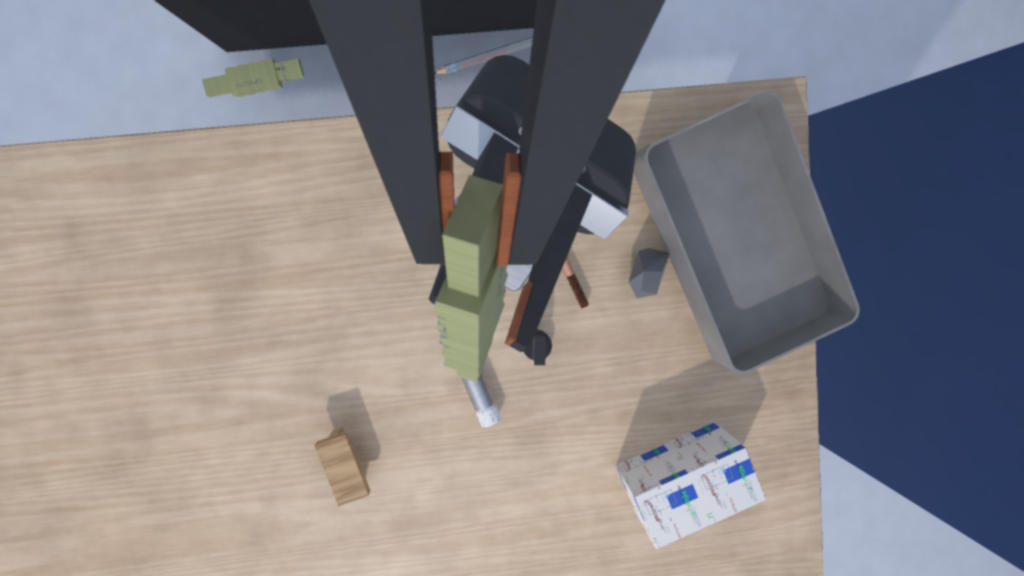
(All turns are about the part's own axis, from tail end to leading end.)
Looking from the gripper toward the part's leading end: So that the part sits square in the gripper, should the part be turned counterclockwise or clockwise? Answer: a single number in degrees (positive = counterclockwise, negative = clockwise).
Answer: 20
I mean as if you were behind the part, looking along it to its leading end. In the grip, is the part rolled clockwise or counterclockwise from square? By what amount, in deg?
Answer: clockwise, 20°
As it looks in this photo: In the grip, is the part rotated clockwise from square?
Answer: yes
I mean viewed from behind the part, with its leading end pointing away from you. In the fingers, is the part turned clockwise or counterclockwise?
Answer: clockwise
